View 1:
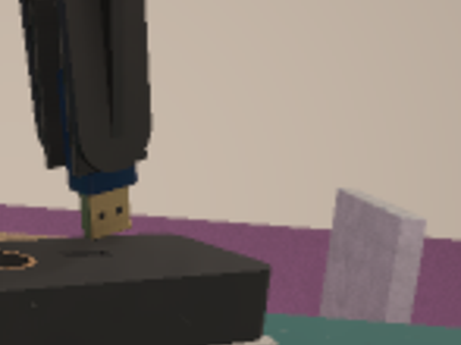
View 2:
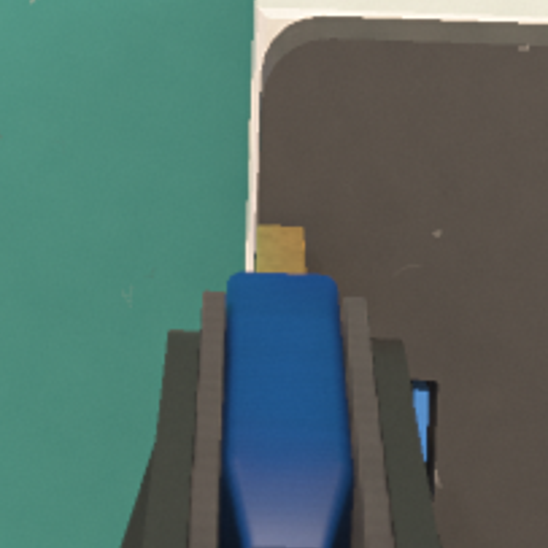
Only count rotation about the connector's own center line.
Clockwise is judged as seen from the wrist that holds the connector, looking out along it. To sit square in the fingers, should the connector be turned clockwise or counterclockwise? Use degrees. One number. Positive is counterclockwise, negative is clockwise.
0
